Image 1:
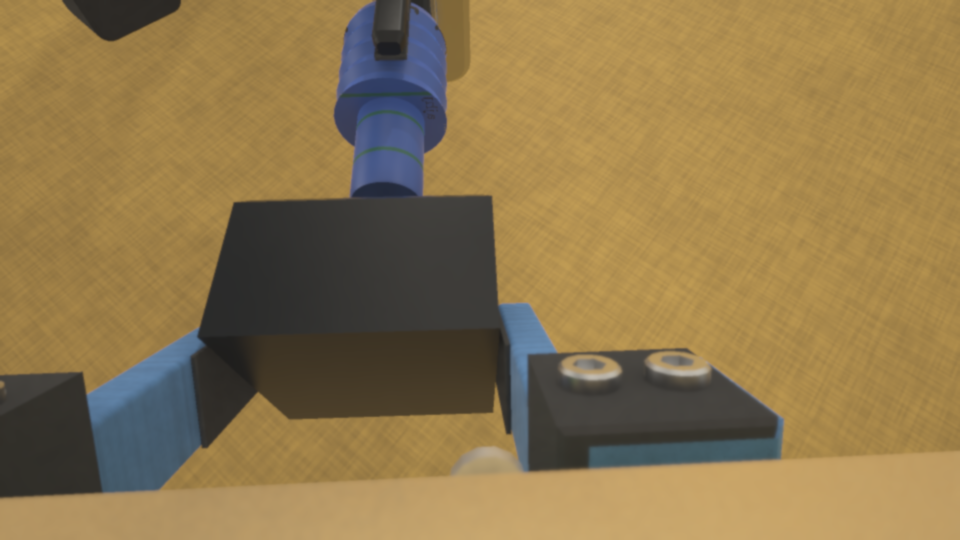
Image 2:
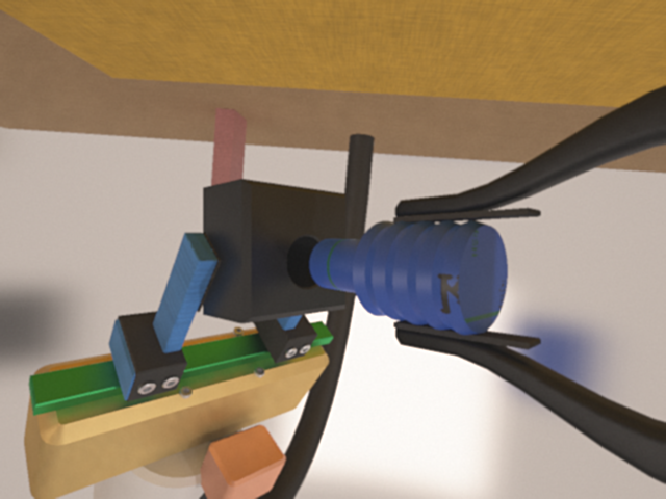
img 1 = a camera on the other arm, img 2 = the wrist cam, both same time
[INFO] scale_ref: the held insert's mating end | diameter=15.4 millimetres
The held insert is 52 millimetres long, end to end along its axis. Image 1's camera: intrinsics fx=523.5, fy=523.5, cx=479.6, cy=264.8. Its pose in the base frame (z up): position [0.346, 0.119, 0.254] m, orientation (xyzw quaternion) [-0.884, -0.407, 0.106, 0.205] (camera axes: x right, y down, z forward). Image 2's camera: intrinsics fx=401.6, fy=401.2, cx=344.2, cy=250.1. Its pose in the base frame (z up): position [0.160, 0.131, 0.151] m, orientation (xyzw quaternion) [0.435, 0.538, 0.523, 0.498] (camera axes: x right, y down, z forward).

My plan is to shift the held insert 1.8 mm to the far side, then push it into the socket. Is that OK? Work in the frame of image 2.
Not yet. Tilt the held insert's tail end 3° toward the top of the picture, pivoting on its tip. Then make that move, and guide it straight in.

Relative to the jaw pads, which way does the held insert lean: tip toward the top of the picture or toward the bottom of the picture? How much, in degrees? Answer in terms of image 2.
Up, 3°

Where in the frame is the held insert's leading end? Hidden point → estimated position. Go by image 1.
(386, 203)

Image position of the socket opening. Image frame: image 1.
(391, 247)

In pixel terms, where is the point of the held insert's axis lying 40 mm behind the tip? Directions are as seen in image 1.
(394, 72)

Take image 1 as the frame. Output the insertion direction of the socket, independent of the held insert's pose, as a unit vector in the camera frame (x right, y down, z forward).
[0.03, 0.85, -0.53]

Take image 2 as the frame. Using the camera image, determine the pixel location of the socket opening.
(308, 262)

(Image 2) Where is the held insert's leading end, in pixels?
(327, 263)

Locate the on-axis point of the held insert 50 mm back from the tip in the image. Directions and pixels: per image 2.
(478, 278)

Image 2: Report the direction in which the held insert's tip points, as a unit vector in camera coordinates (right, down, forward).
[-0.71, -0.05, 0.70]

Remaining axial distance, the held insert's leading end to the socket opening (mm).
11.3 mm

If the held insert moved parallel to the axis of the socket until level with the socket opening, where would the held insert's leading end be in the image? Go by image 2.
(304, 262)

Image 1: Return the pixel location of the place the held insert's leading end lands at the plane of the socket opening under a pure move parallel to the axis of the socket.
(383, 247)
